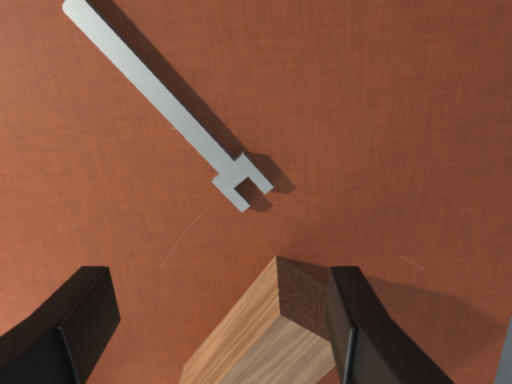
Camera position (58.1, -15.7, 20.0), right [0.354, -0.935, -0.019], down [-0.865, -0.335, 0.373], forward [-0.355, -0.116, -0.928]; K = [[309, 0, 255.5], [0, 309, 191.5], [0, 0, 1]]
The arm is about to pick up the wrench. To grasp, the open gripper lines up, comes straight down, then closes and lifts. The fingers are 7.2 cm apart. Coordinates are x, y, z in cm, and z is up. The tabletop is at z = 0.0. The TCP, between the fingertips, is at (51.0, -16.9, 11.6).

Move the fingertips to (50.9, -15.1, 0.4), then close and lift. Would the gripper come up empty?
Yes.

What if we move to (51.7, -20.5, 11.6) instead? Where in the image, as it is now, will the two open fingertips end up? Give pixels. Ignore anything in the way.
(220, 309) and (430, 310)

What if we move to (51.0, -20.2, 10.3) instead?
(213, 295) and (397, 296)

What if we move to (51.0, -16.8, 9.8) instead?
(132, 261) and (314, 261)

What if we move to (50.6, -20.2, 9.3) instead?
(212, 286) and (382, 286)
